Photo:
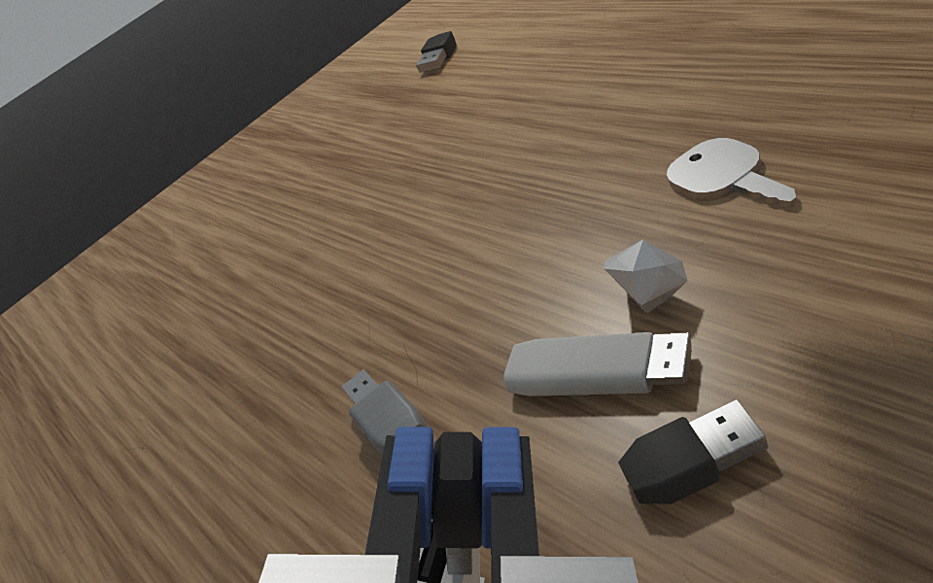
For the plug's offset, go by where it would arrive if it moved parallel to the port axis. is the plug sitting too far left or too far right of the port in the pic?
too far right
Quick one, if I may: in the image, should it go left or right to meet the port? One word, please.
left
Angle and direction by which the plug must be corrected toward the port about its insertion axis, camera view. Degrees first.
13° clockwise
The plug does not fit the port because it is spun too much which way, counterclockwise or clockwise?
counterclockwise
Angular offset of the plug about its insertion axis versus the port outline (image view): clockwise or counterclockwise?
counterclockwise
